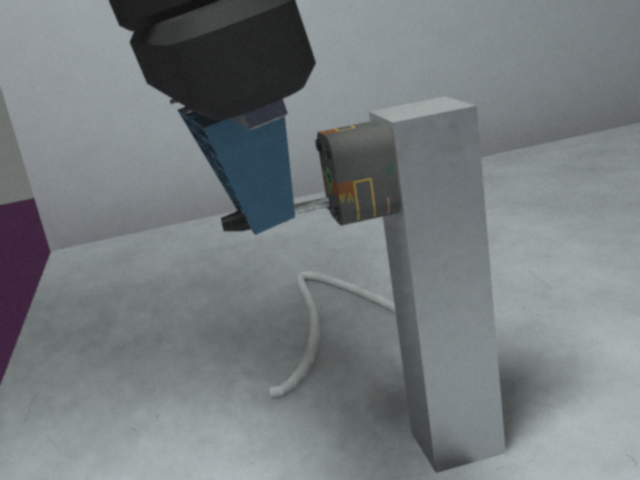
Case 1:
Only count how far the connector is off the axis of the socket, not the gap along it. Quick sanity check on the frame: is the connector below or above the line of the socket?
Below
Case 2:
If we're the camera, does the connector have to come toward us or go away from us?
toward us
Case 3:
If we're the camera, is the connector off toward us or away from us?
away from us
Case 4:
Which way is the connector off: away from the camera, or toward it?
away
